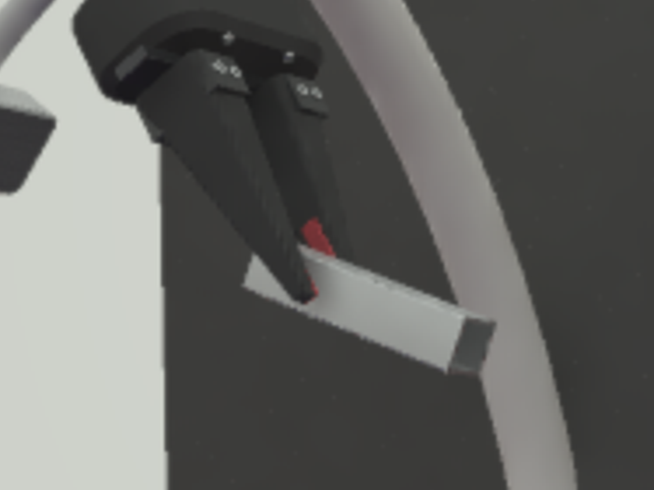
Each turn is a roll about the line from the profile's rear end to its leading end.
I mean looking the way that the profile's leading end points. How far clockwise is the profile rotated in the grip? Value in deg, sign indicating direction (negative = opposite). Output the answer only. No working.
-0.5
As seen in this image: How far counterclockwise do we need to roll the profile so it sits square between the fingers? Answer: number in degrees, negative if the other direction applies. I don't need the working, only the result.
0.5
